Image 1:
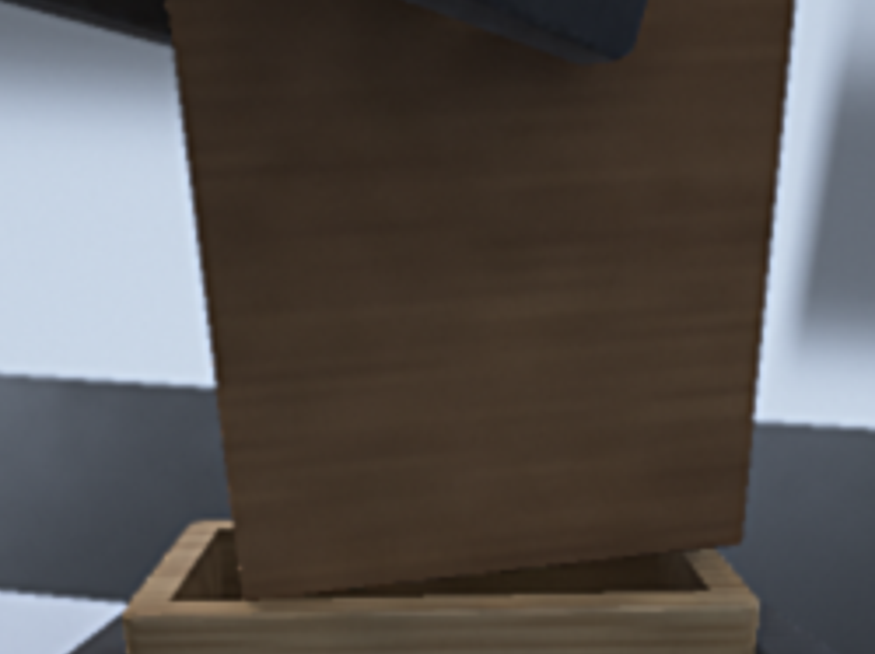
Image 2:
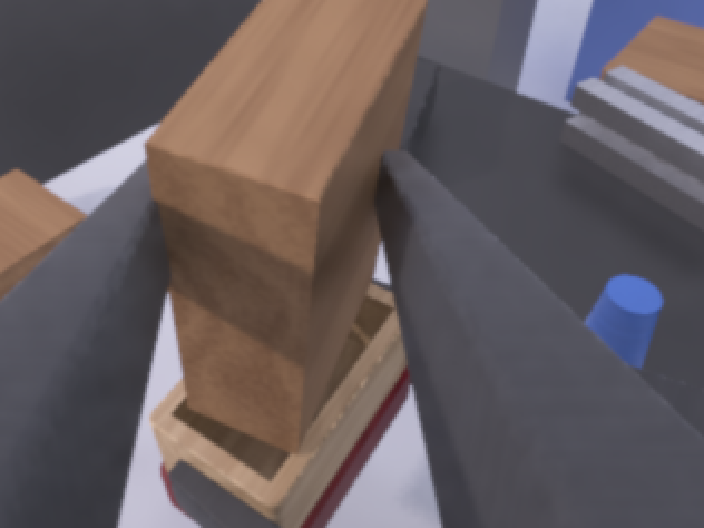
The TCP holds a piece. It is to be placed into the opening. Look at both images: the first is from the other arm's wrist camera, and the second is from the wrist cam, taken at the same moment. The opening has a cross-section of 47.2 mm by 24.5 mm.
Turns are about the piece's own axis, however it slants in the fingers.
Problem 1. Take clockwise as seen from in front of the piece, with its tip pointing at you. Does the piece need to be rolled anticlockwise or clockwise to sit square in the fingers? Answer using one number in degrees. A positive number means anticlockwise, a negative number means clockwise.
-23

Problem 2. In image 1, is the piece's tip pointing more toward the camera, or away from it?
Away

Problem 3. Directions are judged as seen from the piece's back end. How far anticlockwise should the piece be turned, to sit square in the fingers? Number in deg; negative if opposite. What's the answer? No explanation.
23

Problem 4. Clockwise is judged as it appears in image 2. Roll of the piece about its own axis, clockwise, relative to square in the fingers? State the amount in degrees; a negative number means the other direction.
23

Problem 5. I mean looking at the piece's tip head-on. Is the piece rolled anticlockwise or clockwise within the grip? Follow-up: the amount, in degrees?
Anticlockwise, 23 deg
